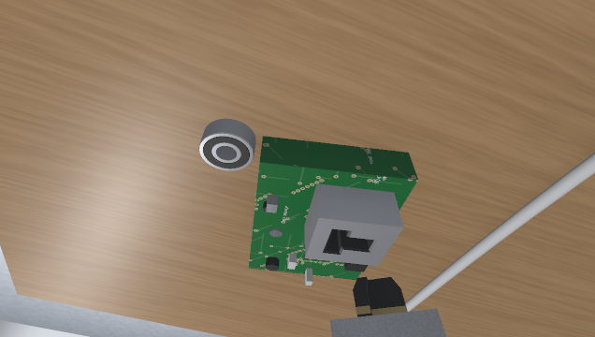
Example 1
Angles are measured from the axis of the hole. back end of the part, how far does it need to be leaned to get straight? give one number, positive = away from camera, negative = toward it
-4°
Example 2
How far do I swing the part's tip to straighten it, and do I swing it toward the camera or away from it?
4°, away from the camera
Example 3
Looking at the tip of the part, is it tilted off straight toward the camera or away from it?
Toward
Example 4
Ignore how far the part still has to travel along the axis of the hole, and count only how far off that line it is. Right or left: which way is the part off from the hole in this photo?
It's off to the right.
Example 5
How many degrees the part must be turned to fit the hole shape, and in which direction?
24° clockwise
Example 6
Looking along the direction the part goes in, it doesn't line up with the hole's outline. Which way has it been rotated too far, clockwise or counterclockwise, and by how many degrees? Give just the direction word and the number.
counterclockwise 24
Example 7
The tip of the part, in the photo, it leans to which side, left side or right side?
left
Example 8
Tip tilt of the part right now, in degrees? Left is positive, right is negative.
+4°
